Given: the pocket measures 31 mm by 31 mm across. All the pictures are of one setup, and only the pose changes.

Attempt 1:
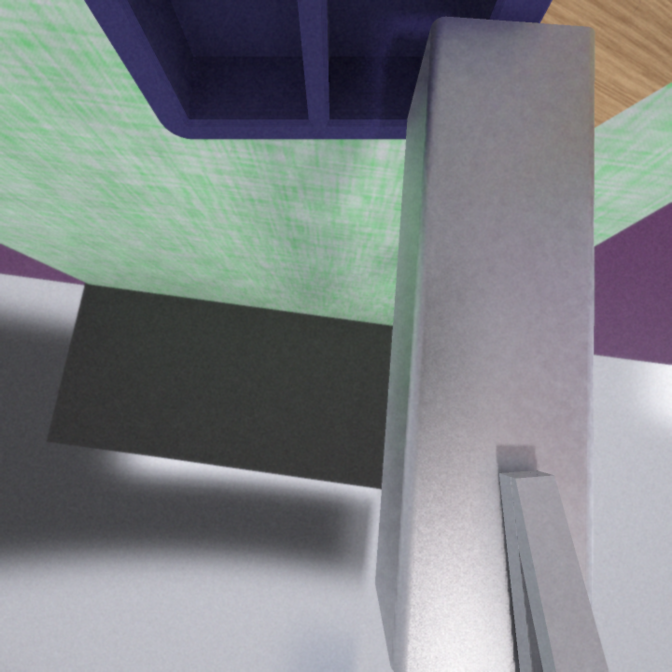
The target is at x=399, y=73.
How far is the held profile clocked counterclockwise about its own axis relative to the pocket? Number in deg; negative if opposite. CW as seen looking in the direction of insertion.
0.2
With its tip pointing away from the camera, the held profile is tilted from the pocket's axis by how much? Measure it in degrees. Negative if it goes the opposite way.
-0.8
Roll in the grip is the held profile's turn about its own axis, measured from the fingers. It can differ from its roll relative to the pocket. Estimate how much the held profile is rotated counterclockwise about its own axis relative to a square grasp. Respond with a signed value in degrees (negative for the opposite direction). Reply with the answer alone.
5.3
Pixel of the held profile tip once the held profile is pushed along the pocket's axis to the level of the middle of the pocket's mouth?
x=485, y=73
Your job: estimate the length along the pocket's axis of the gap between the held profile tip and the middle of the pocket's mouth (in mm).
2.8

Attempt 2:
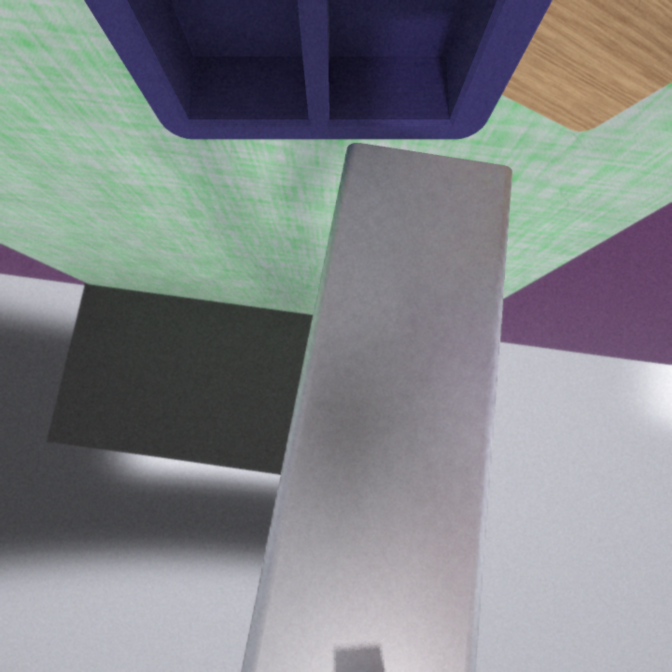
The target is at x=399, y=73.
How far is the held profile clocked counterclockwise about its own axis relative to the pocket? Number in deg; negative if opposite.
0.0
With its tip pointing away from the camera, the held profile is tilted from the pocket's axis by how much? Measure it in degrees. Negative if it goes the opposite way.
7.0
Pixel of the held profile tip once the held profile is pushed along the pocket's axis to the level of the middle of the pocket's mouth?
x=409, y=80
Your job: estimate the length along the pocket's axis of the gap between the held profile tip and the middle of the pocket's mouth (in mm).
29.7

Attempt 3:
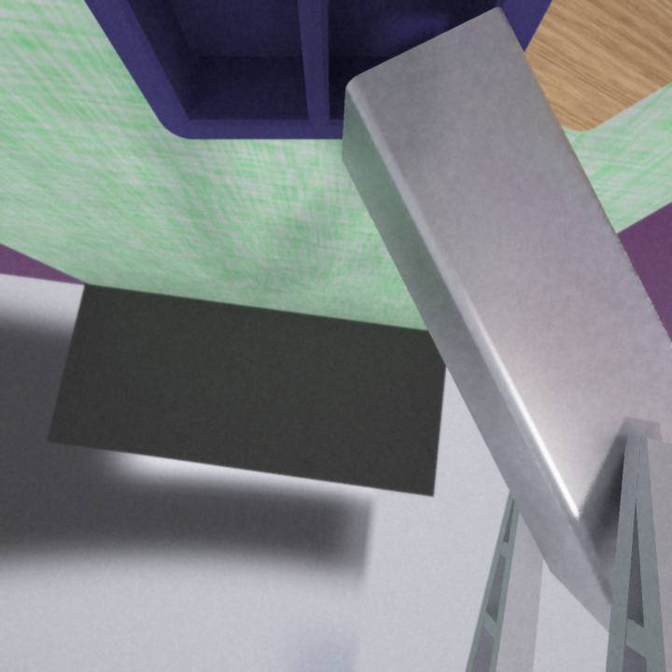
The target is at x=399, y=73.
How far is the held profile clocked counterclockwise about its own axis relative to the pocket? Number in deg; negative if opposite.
1.3
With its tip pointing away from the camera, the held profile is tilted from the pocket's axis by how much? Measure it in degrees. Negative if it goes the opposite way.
-14.7
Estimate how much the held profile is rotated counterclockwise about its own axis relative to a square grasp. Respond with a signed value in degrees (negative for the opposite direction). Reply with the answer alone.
5.0
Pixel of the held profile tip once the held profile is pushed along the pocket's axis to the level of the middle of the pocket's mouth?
x=407, y=56
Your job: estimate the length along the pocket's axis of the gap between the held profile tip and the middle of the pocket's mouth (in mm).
9.6

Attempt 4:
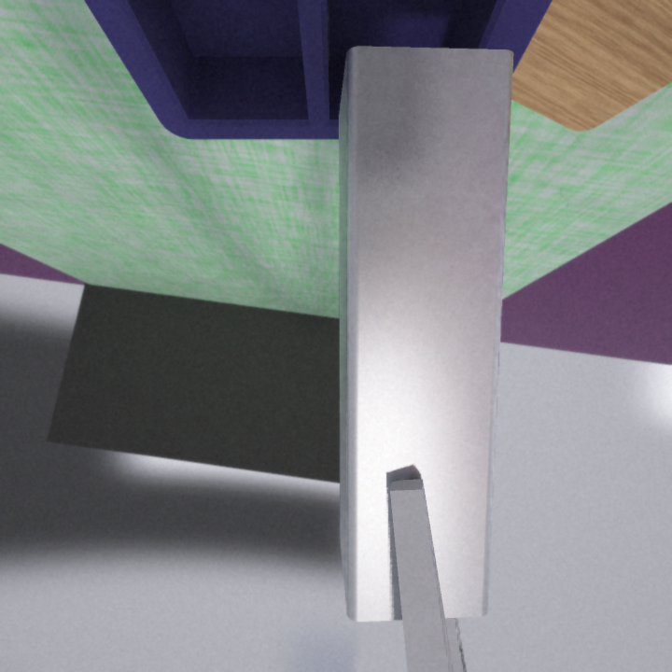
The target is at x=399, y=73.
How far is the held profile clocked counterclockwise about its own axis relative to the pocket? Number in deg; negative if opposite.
-2.6
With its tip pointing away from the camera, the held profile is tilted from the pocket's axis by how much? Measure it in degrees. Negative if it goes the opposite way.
-16.4
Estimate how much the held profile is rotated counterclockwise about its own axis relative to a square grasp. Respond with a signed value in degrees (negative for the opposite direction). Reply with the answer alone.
-15.6
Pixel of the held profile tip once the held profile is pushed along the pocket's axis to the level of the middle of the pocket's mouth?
x=412, y=64
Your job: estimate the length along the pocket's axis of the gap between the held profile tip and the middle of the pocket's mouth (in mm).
6.4

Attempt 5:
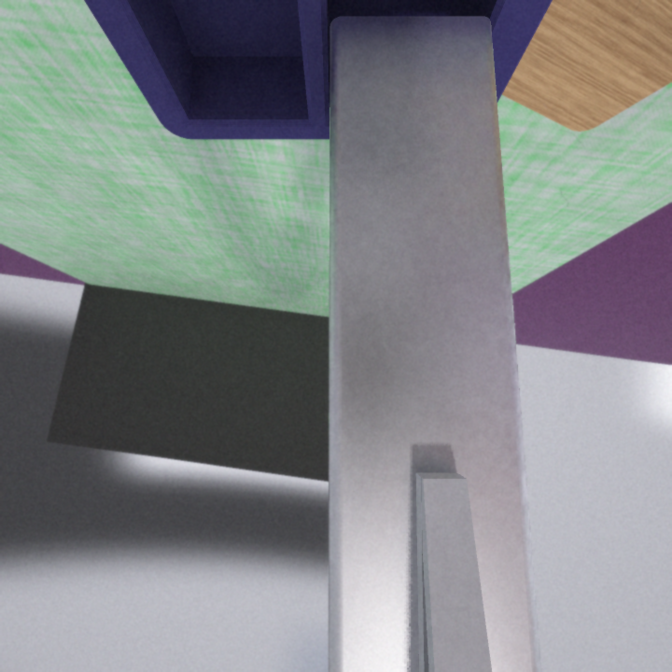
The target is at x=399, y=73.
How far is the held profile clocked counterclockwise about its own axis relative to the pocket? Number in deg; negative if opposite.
0.0
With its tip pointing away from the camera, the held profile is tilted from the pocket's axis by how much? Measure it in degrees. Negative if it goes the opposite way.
0.0
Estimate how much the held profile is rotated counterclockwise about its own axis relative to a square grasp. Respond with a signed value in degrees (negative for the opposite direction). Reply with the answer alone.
0.0
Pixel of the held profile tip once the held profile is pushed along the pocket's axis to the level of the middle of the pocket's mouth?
x=399, y=73
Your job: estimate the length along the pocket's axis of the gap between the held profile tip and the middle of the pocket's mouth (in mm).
2.1

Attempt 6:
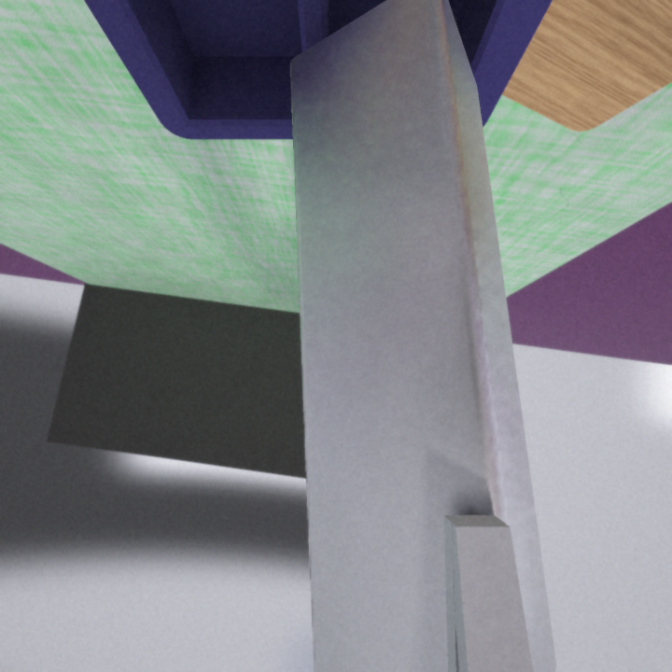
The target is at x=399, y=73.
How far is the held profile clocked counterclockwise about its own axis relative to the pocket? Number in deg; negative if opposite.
31.4
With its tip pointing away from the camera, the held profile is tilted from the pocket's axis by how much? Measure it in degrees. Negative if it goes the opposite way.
0.1
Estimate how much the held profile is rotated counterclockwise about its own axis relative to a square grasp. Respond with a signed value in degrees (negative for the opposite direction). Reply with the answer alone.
31.4
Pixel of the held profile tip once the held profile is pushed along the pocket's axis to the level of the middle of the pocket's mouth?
x=387, y=55
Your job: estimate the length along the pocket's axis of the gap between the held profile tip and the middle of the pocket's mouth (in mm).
5.5
